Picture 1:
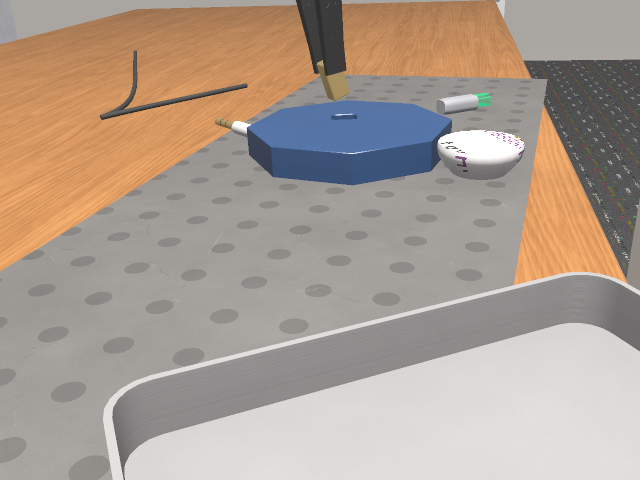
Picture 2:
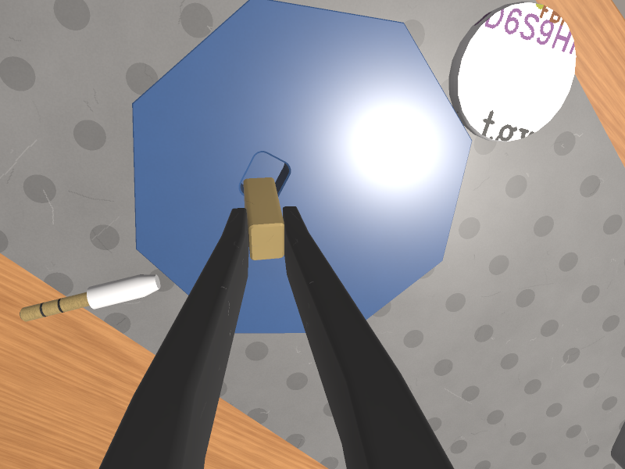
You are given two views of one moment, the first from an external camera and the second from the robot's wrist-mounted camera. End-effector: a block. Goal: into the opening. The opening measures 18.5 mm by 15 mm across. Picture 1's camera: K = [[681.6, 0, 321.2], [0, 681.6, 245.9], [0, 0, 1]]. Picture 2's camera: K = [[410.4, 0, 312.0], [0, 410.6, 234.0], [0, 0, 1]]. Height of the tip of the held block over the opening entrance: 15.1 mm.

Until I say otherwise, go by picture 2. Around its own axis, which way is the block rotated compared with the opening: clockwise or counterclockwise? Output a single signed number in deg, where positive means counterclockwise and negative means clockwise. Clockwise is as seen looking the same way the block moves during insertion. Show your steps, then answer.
Across its tip, its midline runs from [245, 194] to [272, 193]
Matched to the opening, that would run from [247, 189] to [270, 198]
So it's rolled about 30° counterclockwise
=> 30
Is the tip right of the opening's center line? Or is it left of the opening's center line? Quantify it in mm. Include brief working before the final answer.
Tip at [259, 194], opening at [264, 179]
Gap along the axis ≈ 15.1 mm
Pushed straight in, it lands at [256, 184]
Its miss has a component of 8.4 px left
Scale that way ≈ 2.53 px/mm
Offset = 8.4 / 2.53 = 3.3 mm
=> Left, 3.3 mm
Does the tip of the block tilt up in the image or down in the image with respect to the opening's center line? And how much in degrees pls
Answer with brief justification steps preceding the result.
Tip at [259, 194]
20 mm back along its center line: [264, 227]
If it were straight, that would be at [263, 210]
The difference has a component of 18.5 px down in the image
At about 2.93 px/mm, that's 18.5 / 2.93 = 6.3 mm
Its tail end leans asin(6.3 / 20) = 18° that way, so its tip points up in the image
=> Up, 18°
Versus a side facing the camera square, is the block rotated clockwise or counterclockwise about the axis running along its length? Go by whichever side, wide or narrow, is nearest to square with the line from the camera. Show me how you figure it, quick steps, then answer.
Across its tip, its midline runs from [245, 194] to [272, 193]
Square to the camera, that would run from [245, 196] to [272, 192]
So it's rolled about 7° clockwise
=> Clockwise
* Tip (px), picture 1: [339, 95]
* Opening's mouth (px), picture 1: [344, 116]
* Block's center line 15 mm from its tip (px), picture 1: [332, 76]
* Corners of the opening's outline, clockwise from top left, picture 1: [331, 114], [356, 113], [357, 118], [331, 119]
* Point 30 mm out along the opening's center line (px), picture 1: [343, 75]
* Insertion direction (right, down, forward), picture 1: [0.04, 0.91, 0.42]
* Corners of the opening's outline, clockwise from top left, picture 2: [258, 149], [292, 167], [270, 207], [237, 191]
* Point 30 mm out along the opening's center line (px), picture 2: [271, 199]
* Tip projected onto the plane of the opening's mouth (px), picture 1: [339, 116]
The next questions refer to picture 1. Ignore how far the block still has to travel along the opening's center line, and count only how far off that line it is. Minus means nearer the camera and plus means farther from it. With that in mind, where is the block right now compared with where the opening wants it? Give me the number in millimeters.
+1.9 mm
